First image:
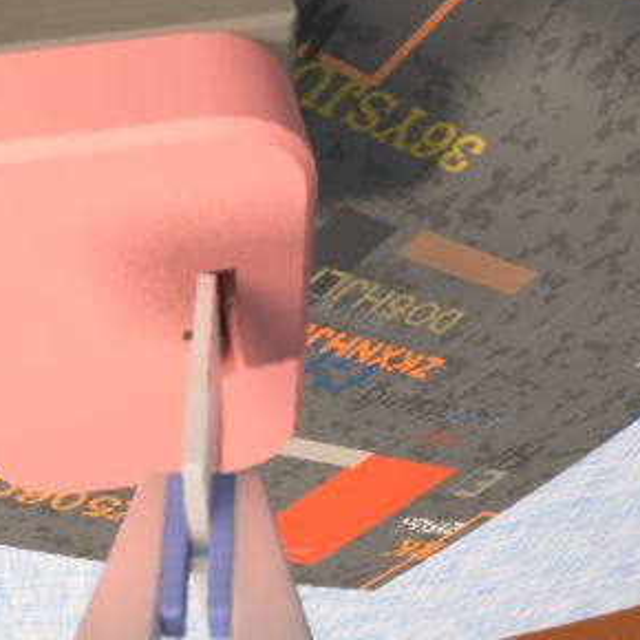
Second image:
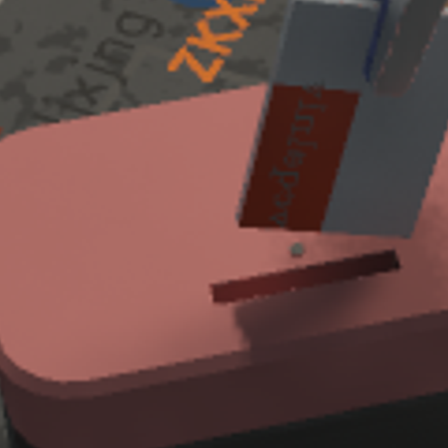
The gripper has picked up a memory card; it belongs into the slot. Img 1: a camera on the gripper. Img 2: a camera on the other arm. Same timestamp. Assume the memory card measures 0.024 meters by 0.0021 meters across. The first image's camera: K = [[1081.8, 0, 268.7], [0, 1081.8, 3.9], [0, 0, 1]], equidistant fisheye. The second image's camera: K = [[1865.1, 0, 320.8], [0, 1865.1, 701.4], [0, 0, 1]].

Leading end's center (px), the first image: (211, 353)
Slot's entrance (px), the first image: (225, 329)
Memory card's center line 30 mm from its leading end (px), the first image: (201, 533)
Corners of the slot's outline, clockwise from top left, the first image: (209, 272), (236, 268), (238, 377), (215, 381)
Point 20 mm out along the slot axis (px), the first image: (254, 463)
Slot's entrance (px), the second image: (304, 277)
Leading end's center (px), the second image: (323, 229)
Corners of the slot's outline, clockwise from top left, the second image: (209, 285), (394, 250), (399, 268), (214, 304)
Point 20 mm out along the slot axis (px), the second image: (299, 169)
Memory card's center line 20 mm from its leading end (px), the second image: (363, 93)
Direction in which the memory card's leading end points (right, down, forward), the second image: [-0.24, 0.65, 0.72]
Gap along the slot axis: 6 mm
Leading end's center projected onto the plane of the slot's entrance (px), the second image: (325, 257)
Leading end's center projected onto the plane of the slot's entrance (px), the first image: (204, 317)
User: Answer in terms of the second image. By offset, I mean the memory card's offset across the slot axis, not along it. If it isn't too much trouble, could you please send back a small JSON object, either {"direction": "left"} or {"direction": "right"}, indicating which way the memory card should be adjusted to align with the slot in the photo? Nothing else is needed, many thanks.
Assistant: {"direction": "left"}
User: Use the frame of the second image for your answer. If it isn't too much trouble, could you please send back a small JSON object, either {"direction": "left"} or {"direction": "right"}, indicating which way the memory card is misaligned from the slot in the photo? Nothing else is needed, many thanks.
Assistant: {"direction": "right"}
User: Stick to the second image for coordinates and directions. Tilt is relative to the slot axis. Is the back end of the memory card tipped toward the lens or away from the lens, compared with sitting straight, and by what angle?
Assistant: Away from the lens, 14°
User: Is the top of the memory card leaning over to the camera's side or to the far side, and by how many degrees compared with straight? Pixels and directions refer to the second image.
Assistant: To the far side, 14 degrees.
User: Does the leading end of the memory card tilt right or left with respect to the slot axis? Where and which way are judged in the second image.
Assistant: Left
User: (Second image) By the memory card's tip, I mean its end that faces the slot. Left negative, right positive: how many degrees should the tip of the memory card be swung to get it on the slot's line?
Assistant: 16°
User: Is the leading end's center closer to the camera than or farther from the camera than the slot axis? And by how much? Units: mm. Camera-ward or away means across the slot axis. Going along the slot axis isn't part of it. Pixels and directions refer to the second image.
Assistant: Farther, 3 mm
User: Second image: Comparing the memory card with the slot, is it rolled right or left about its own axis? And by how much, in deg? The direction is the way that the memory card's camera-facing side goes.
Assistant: 0°
